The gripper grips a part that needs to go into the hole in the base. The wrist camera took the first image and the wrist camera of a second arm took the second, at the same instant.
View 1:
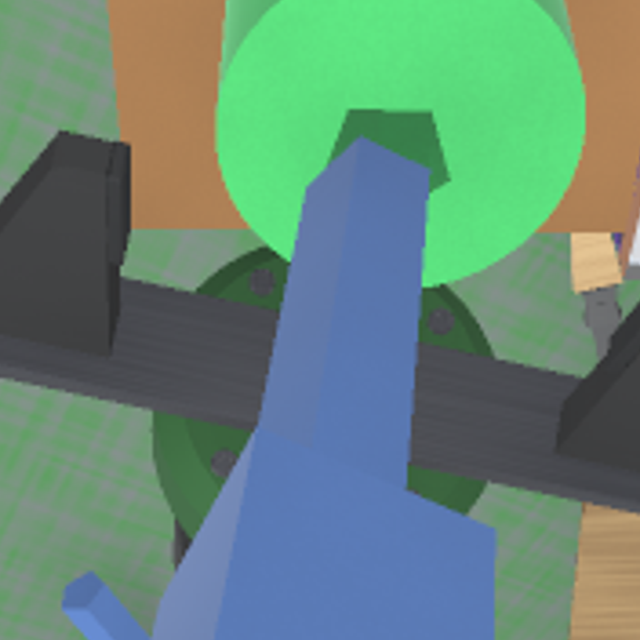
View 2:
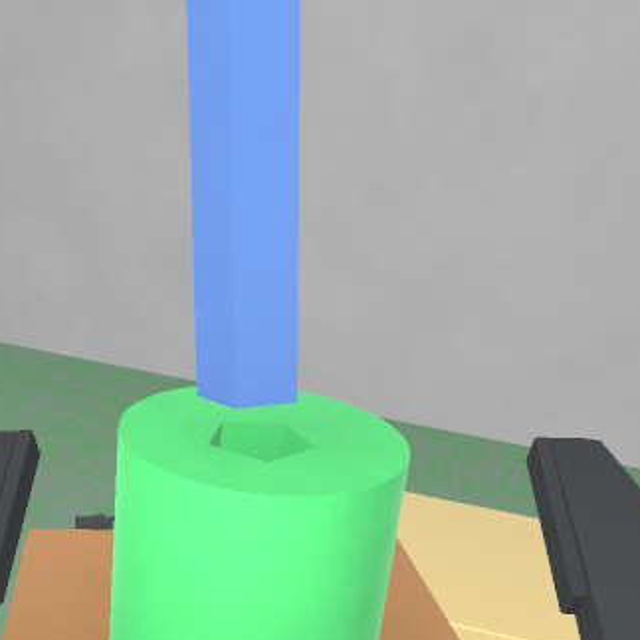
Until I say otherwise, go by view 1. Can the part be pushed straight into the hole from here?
Not yet. Swing the part's back end 5° right and 6° to the far side, pivoting on its tip. Turn it 24° counterclockwise, as seen from its back end. Shift the part 2.3 mm right. Then push it straight in.
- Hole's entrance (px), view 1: (386, 161)
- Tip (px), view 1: (370, 197)
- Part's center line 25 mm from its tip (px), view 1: (357, 298)
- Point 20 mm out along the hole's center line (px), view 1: (391, 248)
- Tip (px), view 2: (251, 394)
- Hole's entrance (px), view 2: (259, 439)
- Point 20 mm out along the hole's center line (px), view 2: (272, 321)
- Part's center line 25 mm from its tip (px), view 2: (249, 236)
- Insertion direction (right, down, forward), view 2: [-0.10, 0.93, 0.34]
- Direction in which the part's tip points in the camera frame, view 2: [0.00, 0.96, 0.27]
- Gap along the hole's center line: 7.9 mm
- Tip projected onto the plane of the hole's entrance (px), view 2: (246, 439)
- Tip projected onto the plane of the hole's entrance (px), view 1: (369, 164)
